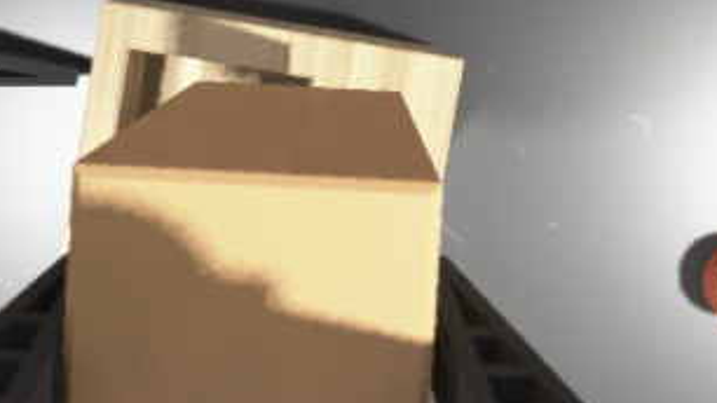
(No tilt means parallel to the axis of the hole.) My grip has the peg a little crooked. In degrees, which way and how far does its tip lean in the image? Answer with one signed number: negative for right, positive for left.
-3°
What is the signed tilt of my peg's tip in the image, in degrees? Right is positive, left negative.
3°
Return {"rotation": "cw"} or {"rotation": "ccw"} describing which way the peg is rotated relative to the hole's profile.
{"rotation": "ccw"}
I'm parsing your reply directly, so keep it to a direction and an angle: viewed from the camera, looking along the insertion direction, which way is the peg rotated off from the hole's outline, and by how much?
counterclockwise 6°
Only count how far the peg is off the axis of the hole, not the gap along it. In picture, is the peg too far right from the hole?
Yes
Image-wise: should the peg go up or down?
Up
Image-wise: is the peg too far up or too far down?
Too far down
